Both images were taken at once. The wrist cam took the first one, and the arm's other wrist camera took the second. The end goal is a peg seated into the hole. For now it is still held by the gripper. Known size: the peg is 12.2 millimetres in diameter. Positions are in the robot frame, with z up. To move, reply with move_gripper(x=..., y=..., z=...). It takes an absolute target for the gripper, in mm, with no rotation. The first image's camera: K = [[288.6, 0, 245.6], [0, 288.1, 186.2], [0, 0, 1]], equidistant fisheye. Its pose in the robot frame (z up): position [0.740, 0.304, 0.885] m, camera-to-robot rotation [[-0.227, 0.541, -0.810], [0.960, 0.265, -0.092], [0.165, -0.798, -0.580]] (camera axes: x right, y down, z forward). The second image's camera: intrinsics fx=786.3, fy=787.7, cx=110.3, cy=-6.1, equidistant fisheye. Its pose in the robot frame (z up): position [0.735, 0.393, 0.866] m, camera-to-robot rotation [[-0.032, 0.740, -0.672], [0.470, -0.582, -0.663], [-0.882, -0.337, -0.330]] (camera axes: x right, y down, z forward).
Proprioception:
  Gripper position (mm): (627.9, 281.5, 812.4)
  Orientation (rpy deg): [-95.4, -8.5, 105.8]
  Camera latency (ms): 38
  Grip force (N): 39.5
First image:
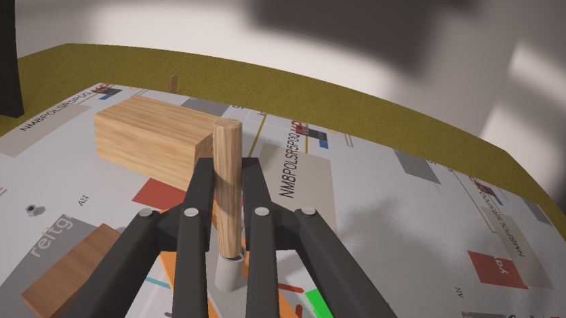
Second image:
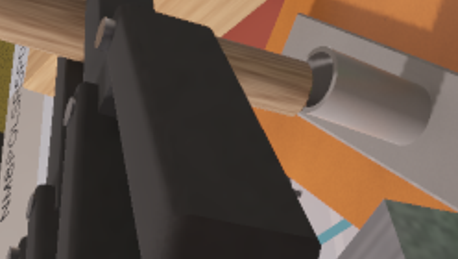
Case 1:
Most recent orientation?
[-95.4, -8.5, 105.8]

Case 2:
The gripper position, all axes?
(627.9, 281.5, 812.4)
